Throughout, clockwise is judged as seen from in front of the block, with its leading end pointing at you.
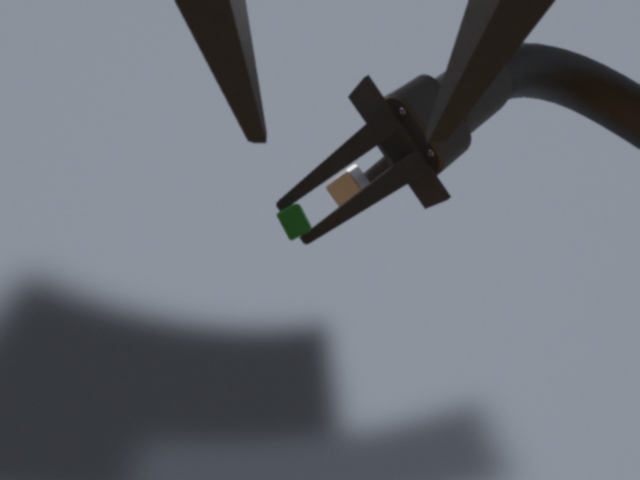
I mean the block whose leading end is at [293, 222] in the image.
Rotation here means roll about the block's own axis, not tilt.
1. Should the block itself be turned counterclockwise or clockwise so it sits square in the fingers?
counterclockwise
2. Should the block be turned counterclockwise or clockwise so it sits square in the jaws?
counterclockwise
